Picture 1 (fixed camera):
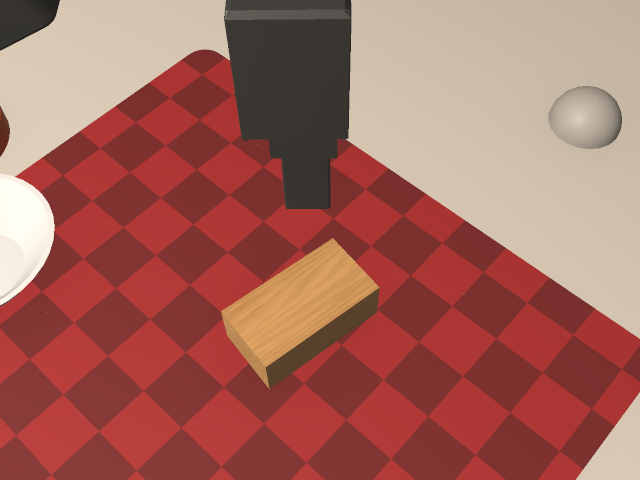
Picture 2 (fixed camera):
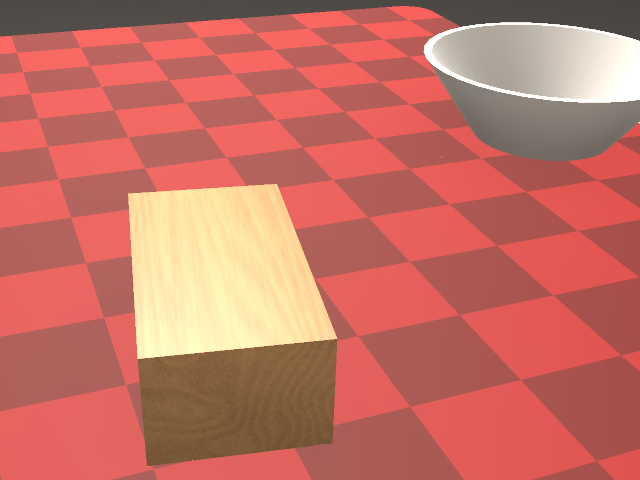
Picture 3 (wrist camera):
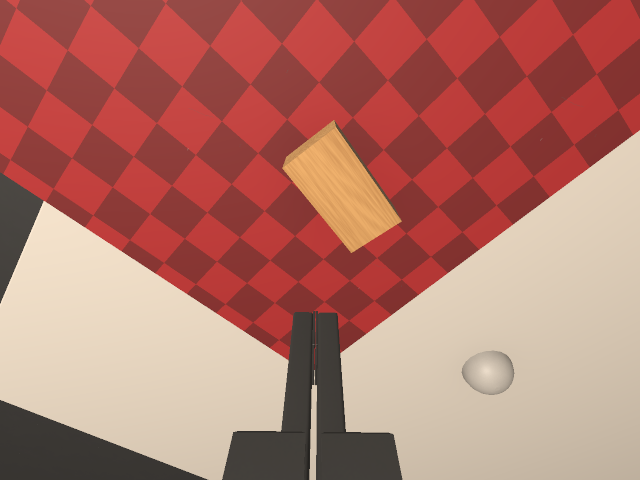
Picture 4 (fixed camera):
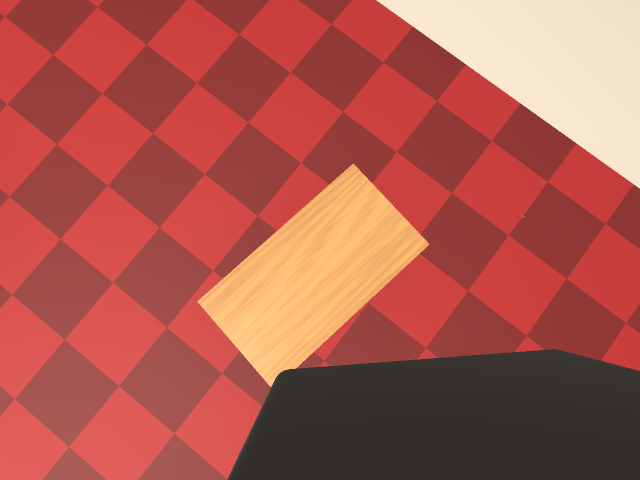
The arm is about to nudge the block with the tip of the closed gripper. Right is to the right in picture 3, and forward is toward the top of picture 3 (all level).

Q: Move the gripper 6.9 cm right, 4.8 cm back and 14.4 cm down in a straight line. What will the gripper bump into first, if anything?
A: Nothing
